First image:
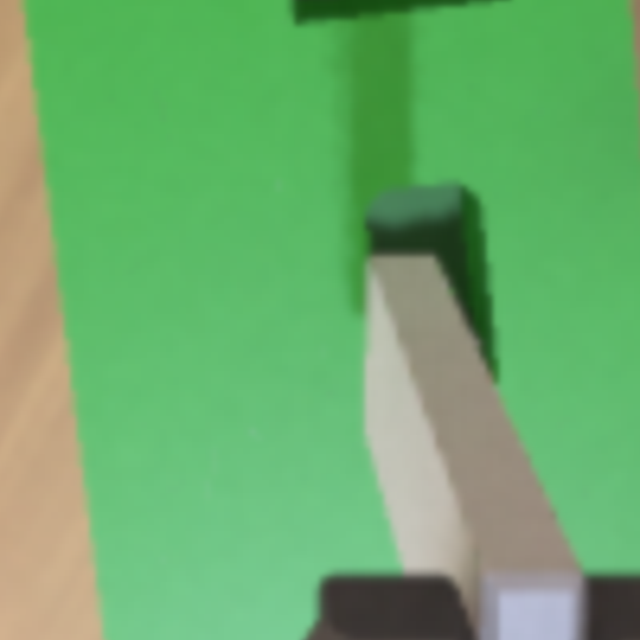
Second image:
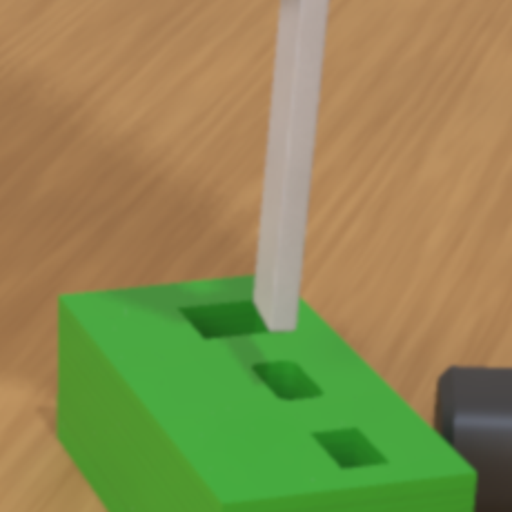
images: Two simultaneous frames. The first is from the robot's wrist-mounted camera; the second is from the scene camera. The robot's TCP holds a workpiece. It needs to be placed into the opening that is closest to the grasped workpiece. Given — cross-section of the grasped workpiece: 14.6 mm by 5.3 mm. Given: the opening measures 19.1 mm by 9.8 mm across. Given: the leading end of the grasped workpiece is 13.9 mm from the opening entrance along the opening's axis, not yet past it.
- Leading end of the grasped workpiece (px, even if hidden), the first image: [399, 344]
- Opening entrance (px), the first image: [432, 298]
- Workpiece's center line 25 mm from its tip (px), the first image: [430, 431]
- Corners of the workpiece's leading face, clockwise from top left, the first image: [374, 260], [427, 260], [423, 426], [371, 426]
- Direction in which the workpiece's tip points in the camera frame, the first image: [0.00, -0.22, 0.98]
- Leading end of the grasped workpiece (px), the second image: [274, 318]
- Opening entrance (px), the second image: [287, 380]
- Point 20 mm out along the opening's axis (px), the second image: [292, 285]
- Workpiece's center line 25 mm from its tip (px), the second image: [285, 198]
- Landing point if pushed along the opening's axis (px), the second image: [270, 383]
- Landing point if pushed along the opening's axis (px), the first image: [389, 311]

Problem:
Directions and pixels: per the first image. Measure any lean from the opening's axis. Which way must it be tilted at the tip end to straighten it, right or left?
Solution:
right

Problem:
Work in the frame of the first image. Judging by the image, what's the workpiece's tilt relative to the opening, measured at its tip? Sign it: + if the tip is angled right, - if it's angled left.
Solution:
-2°

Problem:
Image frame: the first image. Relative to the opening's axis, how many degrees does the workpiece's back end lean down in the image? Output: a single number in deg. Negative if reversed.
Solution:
3

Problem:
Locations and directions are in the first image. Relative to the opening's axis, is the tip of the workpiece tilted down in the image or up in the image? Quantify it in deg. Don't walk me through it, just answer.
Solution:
3° up

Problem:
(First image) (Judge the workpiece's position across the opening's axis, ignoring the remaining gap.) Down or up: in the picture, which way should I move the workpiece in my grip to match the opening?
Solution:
up

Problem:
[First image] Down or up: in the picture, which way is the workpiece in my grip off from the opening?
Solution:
down

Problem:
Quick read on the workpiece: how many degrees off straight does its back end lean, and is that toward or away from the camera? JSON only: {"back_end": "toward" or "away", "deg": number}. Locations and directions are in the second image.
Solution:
{"back_end": "toward", "deg": 2}

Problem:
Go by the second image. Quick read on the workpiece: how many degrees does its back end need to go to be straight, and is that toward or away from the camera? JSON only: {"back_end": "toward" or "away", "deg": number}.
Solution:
{"back_end": "away", "deg": 2}
